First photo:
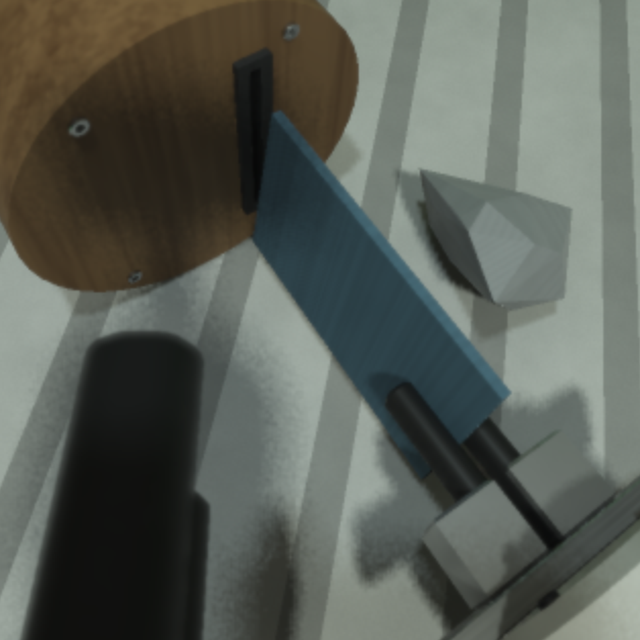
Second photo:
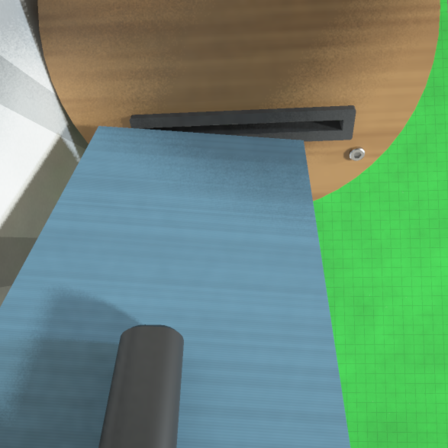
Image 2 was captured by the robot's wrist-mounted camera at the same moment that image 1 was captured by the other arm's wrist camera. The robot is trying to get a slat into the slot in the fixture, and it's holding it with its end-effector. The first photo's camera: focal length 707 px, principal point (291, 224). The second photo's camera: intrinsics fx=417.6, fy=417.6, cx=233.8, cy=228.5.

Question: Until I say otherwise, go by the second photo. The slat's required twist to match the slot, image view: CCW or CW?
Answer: CCW

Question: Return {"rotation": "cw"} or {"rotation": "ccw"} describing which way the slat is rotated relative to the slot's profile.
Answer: {"rotation": "cw"}

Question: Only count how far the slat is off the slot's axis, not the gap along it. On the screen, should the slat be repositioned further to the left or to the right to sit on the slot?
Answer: It should be repositioned further to the right.

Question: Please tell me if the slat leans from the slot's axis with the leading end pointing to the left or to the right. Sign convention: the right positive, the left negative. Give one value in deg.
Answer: 0.0
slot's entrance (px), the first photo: (257, 145)
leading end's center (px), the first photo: (264, 182)
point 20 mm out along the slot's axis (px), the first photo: (294, 192)
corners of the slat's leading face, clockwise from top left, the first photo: (271, 113), (280, 109), (259, 237), (252, 240)
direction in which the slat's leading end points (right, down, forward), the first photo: [-0.54, -0.73, 0.42]
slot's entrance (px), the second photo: (241, 129)
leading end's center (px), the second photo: (201, 137)
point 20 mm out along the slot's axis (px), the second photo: (239, 165)
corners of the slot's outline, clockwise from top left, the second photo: (142, 128), (343, 120), (342, 130), (144, 138)
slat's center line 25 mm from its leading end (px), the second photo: (192, 186)
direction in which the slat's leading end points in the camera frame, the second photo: [0.04, -0.69, 0.73]
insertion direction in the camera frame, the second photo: [0.04, -0.69, 0.73]
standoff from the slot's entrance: 5 mm
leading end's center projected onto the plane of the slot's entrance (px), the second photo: (203, 128)
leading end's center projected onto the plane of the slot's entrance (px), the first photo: (255, 170)
